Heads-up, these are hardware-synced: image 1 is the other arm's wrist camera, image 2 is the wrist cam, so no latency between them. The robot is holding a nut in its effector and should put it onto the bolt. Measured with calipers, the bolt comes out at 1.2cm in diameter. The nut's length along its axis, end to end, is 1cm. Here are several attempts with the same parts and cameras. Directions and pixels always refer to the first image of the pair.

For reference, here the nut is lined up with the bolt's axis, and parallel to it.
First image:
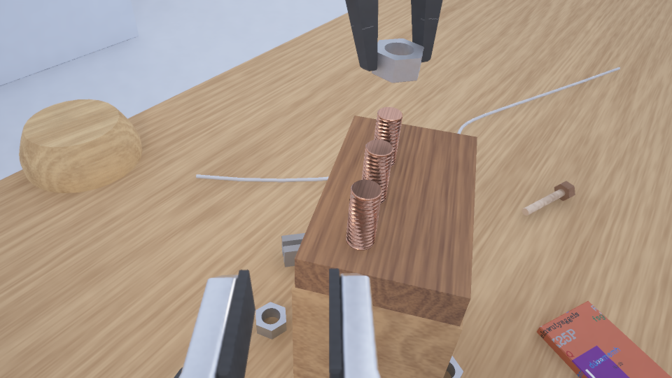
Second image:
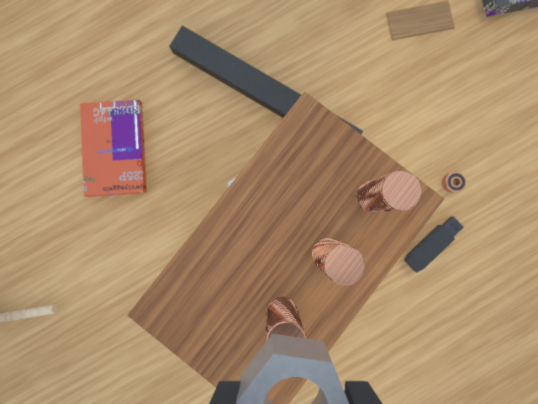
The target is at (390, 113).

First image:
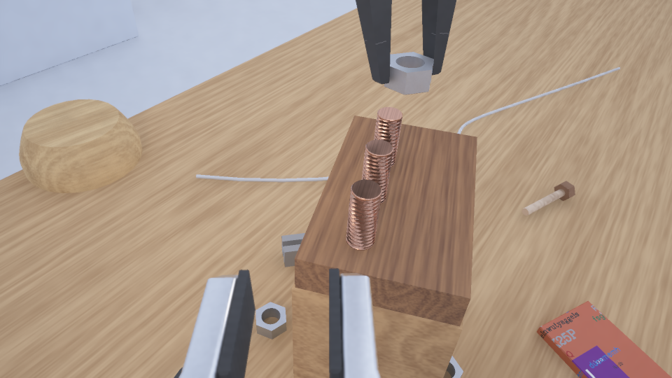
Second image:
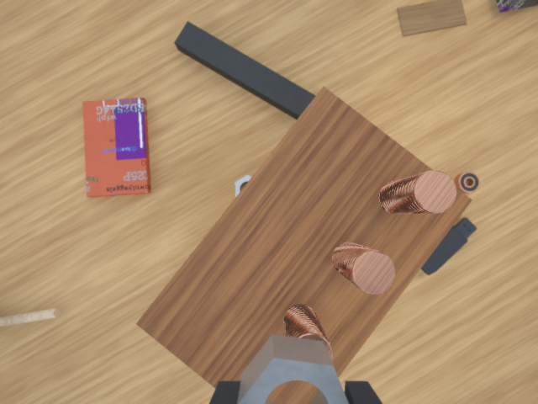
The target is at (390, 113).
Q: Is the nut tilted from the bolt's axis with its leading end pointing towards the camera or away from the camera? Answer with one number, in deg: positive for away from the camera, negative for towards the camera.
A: -2
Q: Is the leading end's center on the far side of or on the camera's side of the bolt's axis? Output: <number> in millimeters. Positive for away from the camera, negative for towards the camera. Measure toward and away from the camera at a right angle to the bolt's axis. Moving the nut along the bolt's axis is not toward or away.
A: 3
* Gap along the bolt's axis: 14 mm

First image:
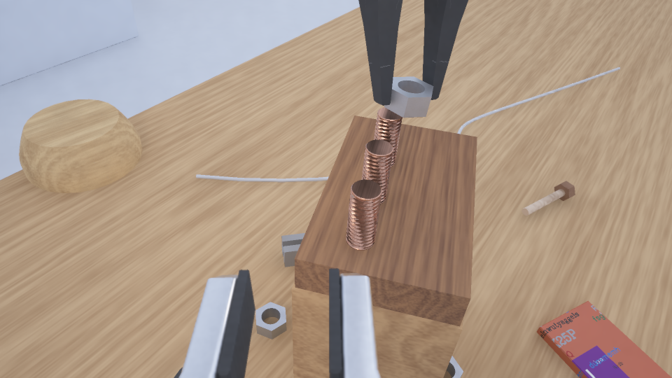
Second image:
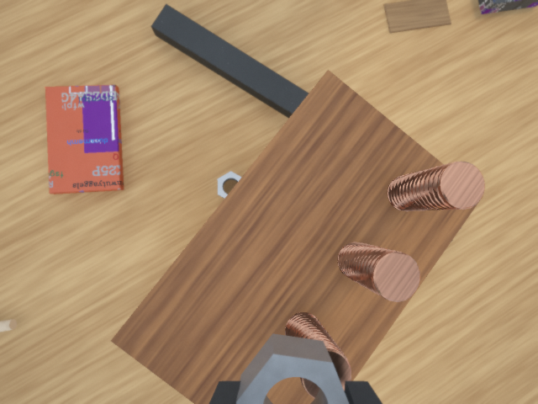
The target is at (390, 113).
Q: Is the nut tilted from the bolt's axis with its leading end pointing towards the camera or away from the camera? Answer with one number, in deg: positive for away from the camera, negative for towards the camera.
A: -3
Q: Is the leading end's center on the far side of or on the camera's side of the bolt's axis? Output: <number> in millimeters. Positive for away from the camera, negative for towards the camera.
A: 5
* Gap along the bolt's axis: 2 mm

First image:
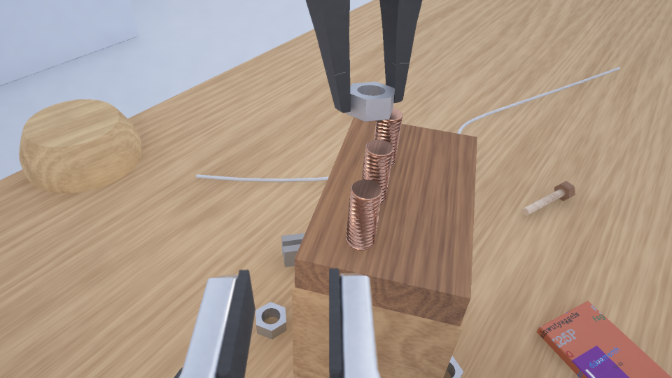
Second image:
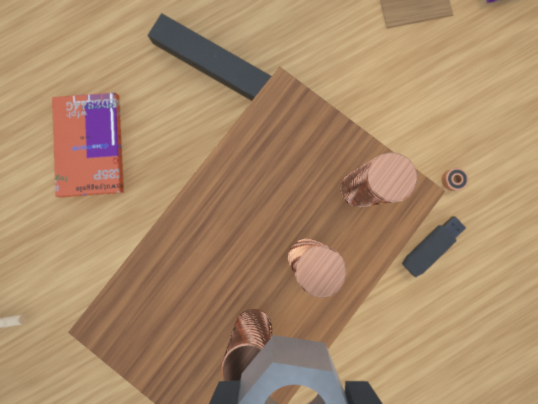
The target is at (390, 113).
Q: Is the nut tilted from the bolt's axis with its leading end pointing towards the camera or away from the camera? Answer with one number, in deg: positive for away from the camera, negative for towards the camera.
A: -7
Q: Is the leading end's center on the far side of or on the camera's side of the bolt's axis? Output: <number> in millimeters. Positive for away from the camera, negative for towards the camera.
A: -4
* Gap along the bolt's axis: 2 mm

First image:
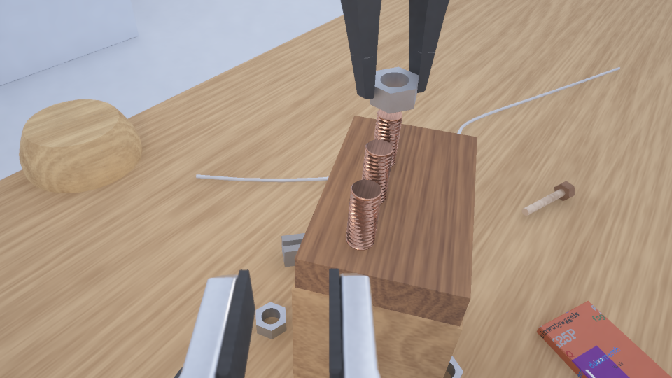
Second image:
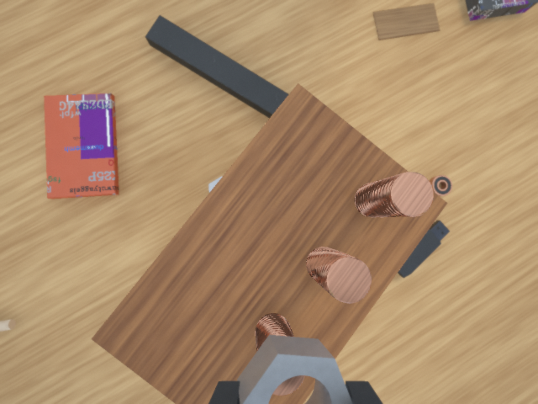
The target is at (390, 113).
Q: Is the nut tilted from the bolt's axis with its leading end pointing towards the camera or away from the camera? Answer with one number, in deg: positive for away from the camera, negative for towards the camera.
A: 3
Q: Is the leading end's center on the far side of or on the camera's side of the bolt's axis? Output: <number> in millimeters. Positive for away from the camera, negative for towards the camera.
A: -2
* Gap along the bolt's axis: 8 mm

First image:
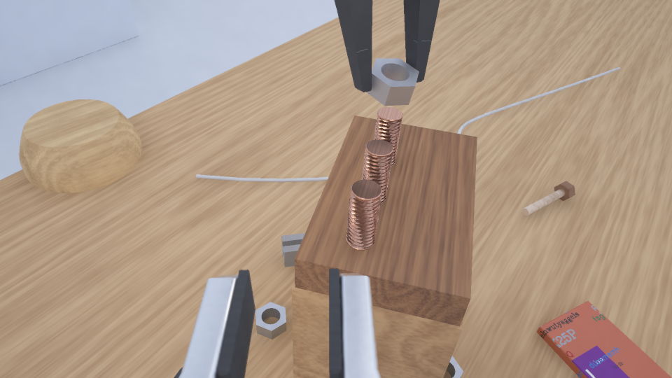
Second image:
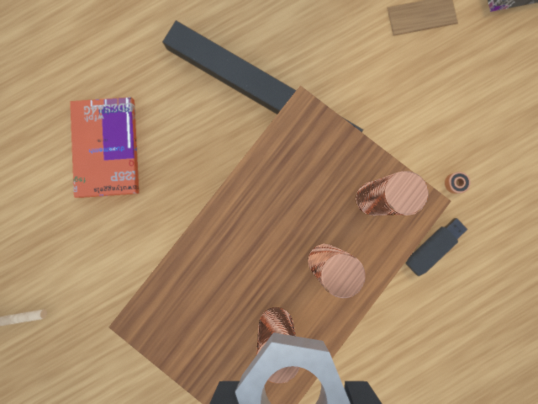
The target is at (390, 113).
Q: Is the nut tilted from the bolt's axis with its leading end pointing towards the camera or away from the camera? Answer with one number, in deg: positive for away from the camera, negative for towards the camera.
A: 7
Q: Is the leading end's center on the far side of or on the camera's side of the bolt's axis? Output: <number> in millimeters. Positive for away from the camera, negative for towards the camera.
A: -2
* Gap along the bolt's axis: 12 mm
